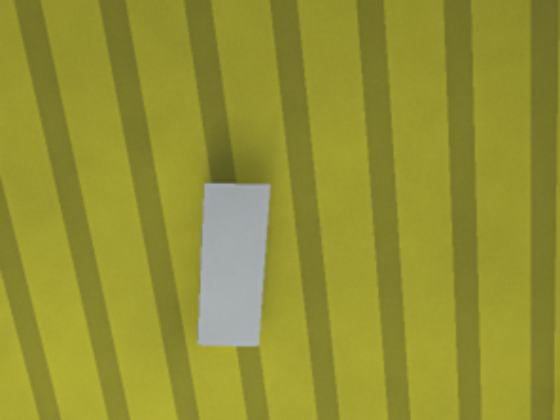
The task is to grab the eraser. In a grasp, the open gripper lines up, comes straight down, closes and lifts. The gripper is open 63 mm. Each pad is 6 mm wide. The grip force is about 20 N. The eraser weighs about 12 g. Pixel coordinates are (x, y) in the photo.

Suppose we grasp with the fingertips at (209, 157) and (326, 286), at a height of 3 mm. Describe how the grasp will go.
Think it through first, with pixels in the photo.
Way in: clear.
The fingers overlap it by 9 mm from their tips.
They only catch its edge, so the first finger pushes it aside.
Answer: A finger catches its edge, and pushes it aside.
